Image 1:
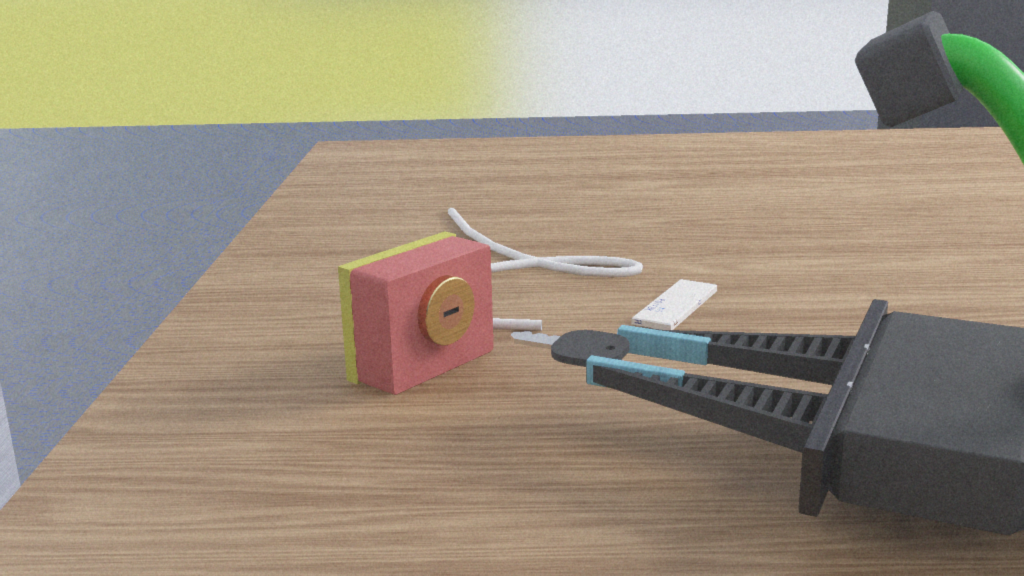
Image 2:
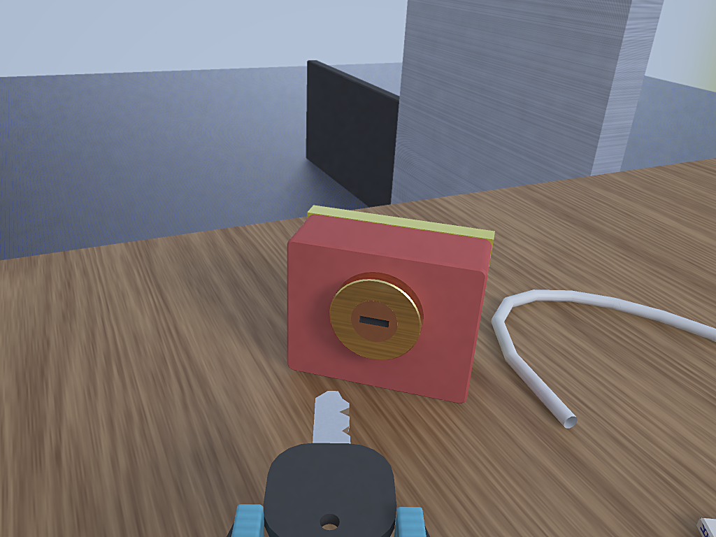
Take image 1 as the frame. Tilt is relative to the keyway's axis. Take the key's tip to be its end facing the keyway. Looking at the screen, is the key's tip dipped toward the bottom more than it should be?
Yes
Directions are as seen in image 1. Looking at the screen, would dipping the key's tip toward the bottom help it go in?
No
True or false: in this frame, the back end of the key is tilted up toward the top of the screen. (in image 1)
True
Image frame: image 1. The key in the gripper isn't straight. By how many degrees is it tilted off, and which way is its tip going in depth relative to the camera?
13°, tip toward the camera
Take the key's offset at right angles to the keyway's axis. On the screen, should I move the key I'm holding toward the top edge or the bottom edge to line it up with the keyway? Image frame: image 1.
top
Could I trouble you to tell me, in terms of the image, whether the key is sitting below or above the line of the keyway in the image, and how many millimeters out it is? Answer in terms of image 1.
Below, 2.1 mm
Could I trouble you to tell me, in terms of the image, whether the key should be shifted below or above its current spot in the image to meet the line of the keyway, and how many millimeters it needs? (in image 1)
Above, 2.1 mm
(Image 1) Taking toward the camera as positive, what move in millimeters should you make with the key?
-2.0 mm
